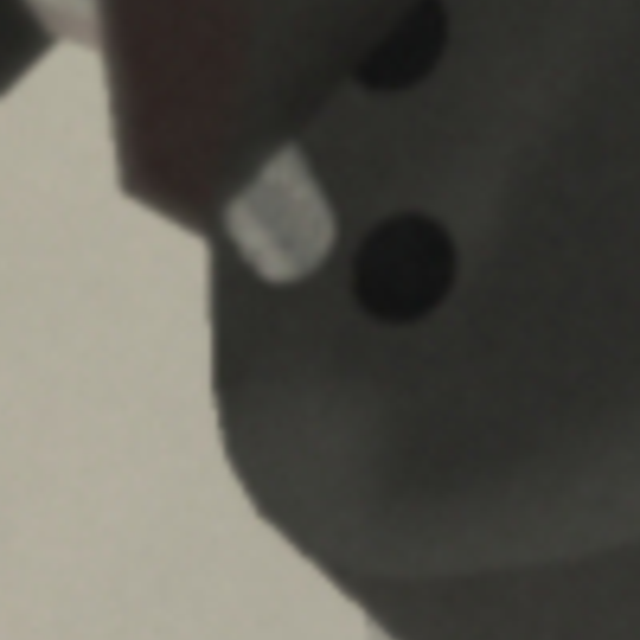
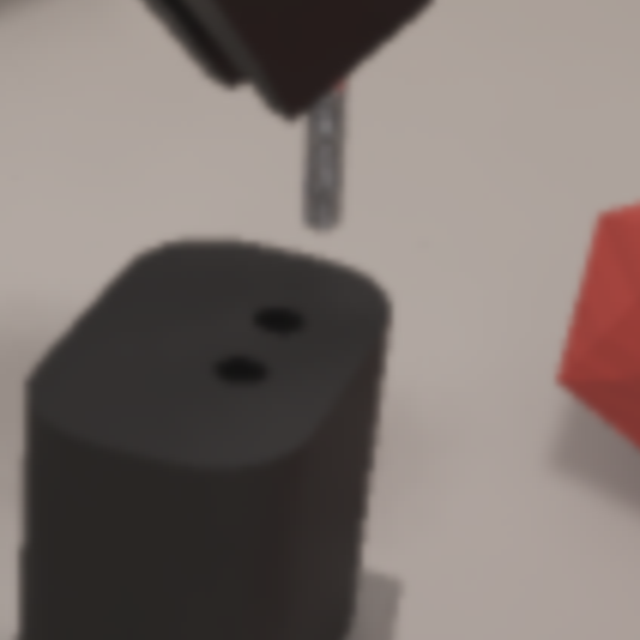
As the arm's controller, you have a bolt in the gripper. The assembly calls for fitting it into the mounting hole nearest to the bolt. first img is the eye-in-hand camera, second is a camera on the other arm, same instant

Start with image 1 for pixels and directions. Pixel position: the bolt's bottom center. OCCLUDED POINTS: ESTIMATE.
(289, 235)
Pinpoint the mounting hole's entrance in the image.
(403, 268)
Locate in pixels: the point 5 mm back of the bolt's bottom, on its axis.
(262, 187)
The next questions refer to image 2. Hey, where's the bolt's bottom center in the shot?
(321, 223)
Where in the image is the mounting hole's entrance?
(279, 320)
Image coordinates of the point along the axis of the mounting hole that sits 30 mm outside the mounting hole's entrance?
(308, 23)
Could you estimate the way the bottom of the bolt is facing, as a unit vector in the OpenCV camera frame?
[0.02, 0.82, 0.57]
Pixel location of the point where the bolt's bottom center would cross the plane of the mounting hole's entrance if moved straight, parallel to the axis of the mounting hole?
(311, 318)
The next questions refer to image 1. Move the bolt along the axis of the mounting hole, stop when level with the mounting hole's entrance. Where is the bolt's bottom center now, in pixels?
(350, 317)
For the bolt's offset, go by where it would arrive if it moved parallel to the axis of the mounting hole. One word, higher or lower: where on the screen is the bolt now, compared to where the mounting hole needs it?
lower
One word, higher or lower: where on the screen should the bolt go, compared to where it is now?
higher
